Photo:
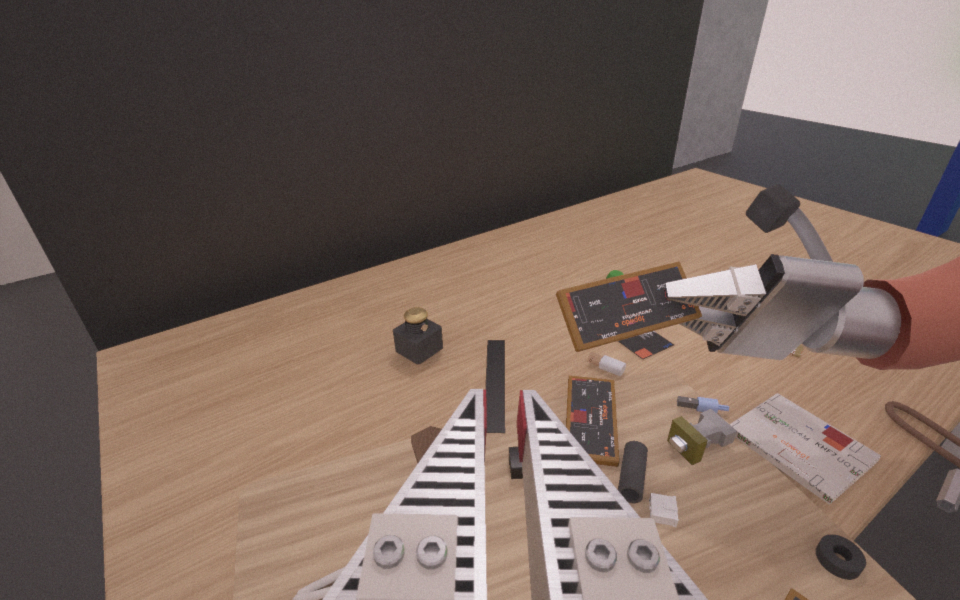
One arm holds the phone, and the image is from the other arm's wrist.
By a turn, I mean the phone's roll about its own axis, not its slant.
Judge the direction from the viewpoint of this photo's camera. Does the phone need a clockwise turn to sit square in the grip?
no
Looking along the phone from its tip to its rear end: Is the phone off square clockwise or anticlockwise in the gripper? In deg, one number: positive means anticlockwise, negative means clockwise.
-19.7
